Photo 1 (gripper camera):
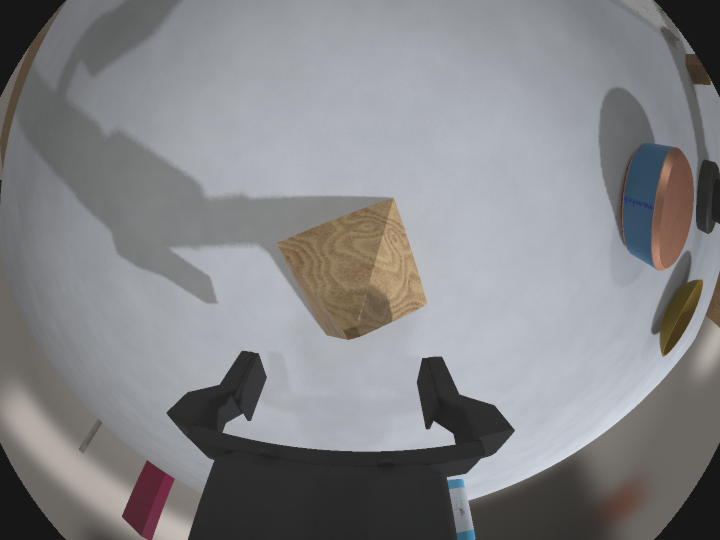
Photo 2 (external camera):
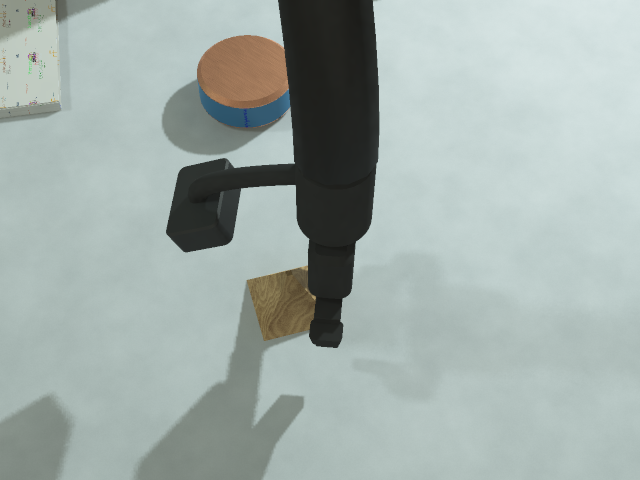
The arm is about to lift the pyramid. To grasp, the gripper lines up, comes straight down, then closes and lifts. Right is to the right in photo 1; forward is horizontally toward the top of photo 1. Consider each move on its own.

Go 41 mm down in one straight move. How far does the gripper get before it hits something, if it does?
About 29 mm

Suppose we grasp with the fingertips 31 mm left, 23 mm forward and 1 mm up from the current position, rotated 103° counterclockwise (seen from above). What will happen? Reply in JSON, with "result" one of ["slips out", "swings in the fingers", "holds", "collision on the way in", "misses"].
{"result": "misses"}

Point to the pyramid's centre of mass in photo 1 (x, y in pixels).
[354, 287]
